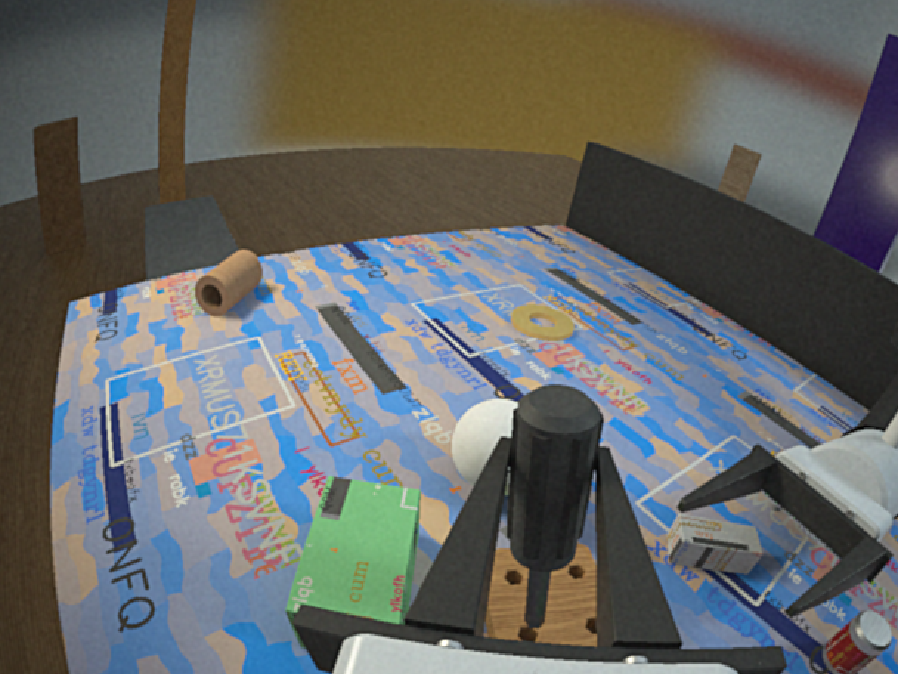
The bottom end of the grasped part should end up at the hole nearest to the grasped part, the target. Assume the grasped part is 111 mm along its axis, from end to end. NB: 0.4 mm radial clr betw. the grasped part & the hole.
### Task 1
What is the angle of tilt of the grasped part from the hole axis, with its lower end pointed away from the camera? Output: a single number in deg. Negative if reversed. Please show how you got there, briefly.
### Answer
If it were straight, the grasped part would be seen about 30° from end-on
It's seen about 33° from end-on
Its rear end leans 33 - 30 = 3° away from the camera, so its lower end points towards the camera
So: -3
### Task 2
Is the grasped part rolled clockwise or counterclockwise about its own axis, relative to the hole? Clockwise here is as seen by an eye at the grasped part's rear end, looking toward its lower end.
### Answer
Clockwise
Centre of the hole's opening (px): [528, 634]
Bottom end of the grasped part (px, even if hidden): [534, 621]
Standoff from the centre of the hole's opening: 14.0 mm
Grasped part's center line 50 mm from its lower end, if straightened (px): [559, 555]
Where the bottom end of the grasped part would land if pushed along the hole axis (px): [528, 635]
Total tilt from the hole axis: 8°
